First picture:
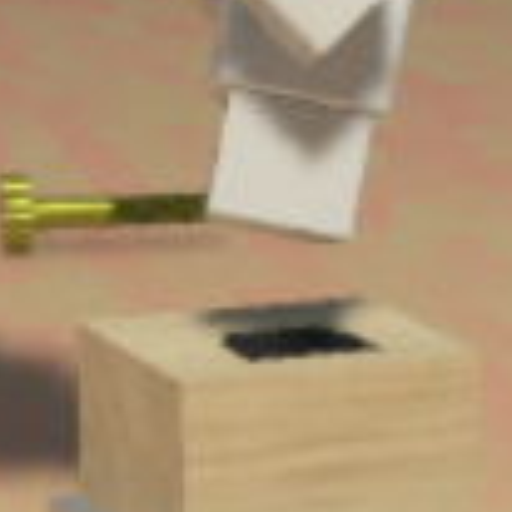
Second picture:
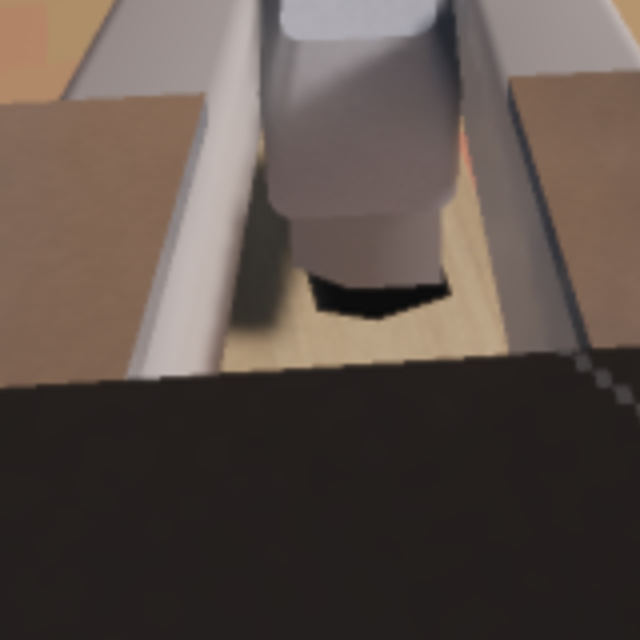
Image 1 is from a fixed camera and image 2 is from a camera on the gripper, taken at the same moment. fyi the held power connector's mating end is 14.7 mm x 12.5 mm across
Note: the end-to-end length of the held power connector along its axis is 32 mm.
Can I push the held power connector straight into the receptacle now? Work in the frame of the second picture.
No. Swing the held power connector's tail end 15.5° right and 11.4° down in the image, pivoting on its tip. Roll it 18.6° counterclockwise, as seen from its tail end. Shift the held power connector 2.7 mm right and 2.1 mm up in the image. Then push it straight in.
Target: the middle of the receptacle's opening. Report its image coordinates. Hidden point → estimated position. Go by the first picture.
(293, 342)
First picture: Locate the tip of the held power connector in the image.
(272, 230)
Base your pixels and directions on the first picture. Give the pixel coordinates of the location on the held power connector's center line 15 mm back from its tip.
(299, 87)
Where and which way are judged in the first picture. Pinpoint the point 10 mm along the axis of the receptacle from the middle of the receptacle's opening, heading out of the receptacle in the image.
(293, 247)
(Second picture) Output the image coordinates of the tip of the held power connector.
(365, 207)
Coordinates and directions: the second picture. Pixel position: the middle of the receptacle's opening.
(364, 232)
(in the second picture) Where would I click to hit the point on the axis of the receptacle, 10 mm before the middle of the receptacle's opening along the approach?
(391, 192)
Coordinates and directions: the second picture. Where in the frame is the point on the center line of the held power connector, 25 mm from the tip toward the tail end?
(358, 20)
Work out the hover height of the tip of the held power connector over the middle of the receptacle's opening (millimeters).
11.3 mm
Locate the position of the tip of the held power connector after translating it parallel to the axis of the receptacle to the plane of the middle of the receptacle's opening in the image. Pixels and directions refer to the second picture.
(335, 252)
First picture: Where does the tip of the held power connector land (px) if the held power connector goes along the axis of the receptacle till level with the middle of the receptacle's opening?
(272, 337)
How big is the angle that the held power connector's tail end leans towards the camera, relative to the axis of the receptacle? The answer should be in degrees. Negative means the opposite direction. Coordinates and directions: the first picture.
-16.2
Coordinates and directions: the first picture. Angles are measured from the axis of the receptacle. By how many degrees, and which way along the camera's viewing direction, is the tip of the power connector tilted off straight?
16.2° toward the camera
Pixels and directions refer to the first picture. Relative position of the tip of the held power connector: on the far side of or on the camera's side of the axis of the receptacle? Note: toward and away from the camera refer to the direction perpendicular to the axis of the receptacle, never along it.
Far side
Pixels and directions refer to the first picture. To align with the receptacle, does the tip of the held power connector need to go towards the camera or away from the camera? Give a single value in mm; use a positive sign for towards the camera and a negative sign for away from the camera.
2.6
